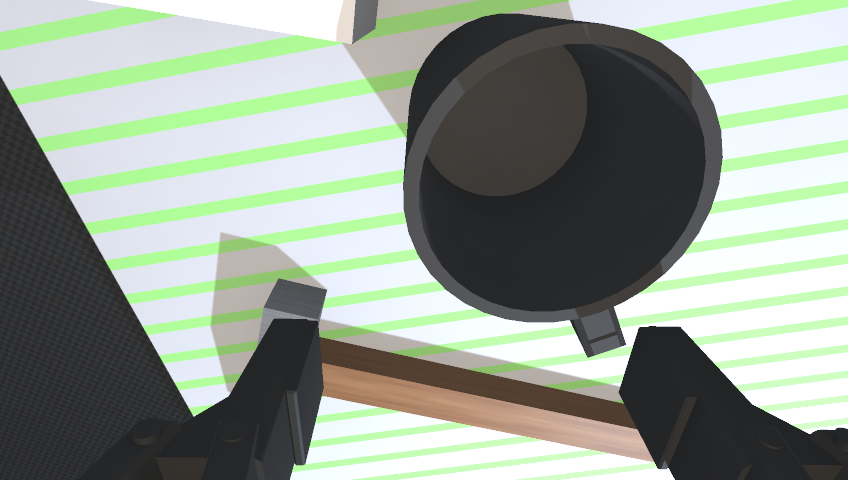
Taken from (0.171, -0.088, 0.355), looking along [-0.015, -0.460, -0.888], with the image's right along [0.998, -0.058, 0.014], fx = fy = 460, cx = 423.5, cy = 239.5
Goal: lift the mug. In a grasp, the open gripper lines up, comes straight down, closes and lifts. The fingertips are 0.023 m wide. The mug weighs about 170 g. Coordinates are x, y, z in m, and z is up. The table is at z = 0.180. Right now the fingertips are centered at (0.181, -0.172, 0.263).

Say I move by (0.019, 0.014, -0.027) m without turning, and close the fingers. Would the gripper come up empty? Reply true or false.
false
